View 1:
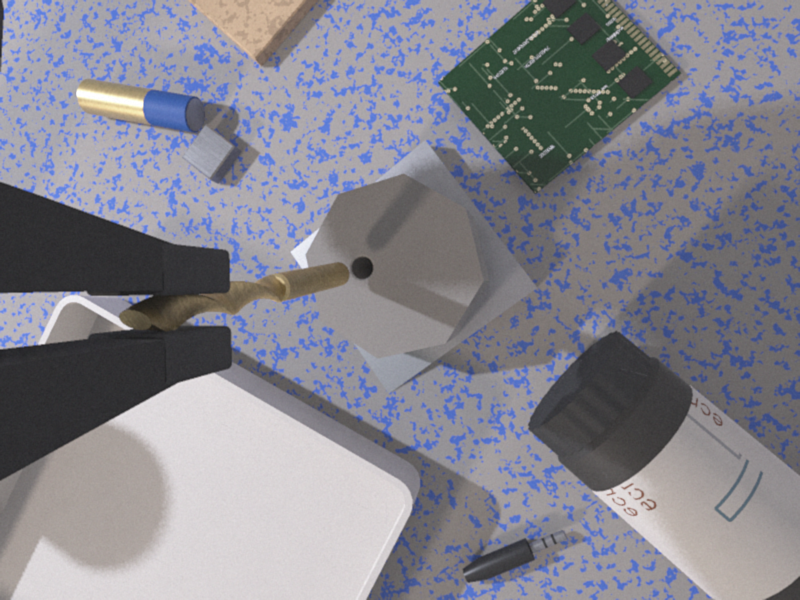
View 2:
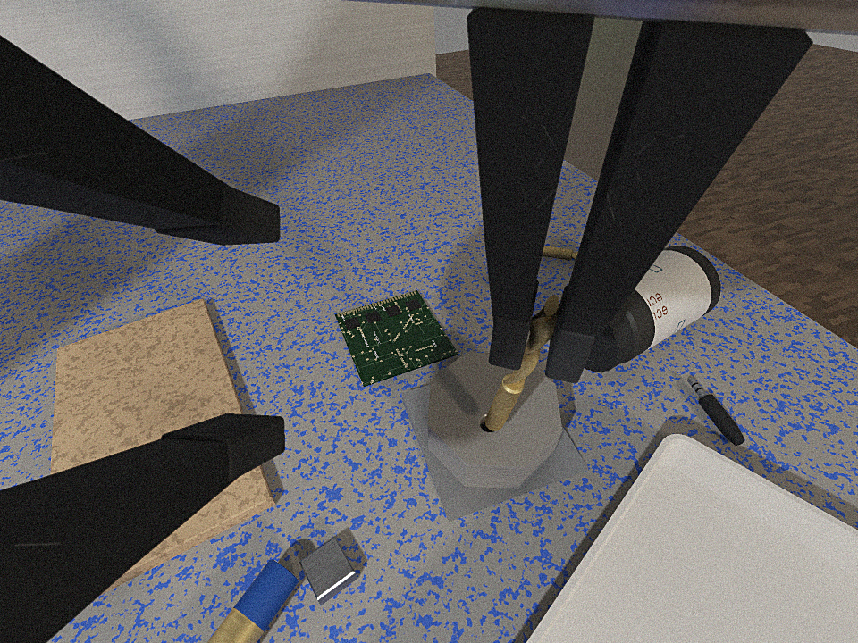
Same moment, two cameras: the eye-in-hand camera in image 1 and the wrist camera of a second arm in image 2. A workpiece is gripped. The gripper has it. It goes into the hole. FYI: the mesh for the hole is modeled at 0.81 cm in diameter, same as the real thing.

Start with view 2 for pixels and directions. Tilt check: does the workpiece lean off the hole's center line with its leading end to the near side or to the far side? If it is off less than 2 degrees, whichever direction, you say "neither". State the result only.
far side
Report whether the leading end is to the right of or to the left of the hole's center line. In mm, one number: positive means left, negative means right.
-2.0
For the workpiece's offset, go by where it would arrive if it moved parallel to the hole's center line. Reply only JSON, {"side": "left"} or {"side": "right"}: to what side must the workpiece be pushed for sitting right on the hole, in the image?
{"side": "left"}
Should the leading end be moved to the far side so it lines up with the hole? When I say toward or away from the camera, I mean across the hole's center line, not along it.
yes
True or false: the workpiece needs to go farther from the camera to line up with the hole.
True
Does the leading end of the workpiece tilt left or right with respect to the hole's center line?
left
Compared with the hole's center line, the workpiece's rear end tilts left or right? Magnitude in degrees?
6 degrees right
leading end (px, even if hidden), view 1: [339, 273]
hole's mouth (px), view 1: [361, 267]
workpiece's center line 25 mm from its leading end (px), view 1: [300, 282]
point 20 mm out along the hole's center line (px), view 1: [341, 265]
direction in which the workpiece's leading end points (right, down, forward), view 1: [0.34, -0.15, 0.93]
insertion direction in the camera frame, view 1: [0.25, -0.03, 0.97]
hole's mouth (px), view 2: [489, 423]
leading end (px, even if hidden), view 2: [493, 422]
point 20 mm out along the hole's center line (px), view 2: [493, 399]
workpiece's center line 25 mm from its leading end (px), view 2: [506, 397]
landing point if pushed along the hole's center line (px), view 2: [491, 433]
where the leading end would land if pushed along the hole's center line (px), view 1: [349, 274]
